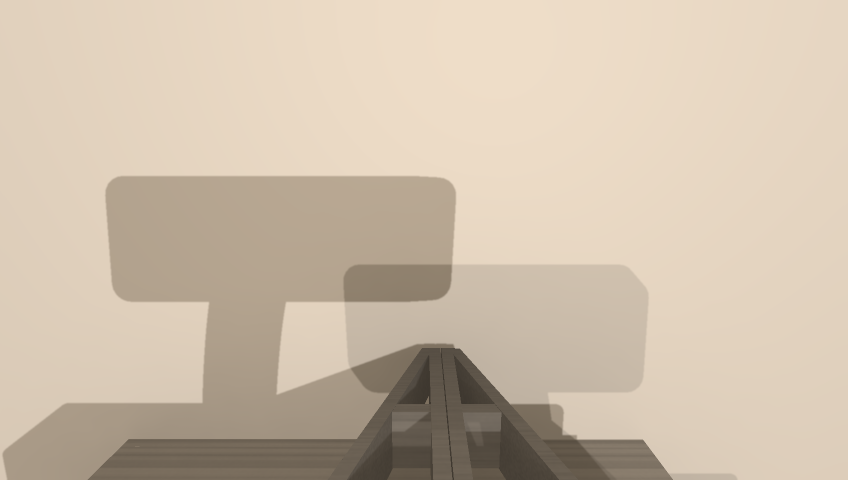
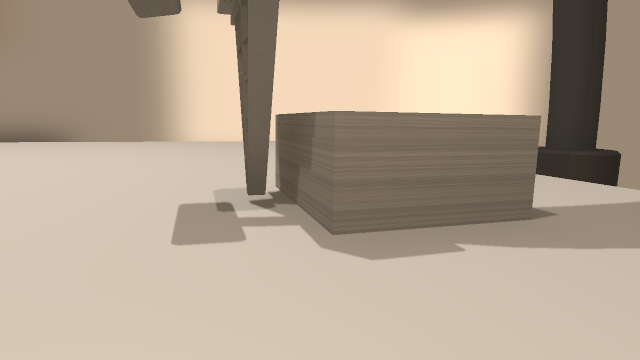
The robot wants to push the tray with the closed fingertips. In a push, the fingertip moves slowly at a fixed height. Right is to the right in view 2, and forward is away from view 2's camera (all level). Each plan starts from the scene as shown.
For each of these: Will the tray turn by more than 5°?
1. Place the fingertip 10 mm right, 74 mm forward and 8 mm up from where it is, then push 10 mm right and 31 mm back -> Yes.
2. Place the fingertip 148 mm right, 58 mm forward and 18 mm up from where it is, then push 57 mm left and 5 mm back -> Yes.
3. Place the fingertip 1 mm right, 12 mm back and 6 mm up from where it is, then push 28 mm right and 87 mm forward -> Yes.
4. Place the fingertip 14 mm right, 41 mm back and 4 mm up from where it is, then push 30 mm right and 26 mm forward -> No.
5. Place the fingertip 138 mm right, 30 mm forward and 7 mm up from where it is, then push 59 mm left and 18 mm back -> No.
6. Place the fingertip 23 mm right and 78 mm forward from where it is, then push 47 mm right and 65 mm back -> No.
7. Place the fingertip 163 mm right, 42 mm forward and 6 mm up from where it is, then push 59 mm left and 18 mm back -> No.
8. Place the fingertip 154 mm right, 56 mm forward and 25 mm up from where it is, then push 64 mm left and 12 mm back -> Yes.
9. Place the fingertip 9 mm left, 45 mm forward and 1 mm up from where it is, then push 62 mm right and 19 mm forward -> Yes.
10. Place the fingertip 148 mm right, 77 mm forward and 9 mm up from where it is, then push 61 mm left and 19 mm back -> Yes.
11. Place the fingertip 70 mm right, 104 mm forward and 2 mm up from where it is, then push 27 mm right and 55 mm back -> Yes.
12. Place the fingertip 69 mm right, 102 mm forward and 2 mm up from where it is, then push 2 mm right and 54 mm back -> No.
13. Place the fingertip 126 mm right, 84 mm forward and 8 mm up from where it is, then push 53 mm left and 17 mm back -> Yes.
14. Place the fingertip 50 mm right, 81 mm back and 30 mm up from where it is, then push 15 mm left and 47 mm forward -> Yes.
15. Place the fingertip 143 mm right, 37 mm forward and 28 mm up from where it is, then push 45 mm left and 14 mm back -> No.
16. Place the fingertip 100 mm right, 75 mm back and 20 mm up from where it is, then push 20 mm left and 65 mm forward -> No.
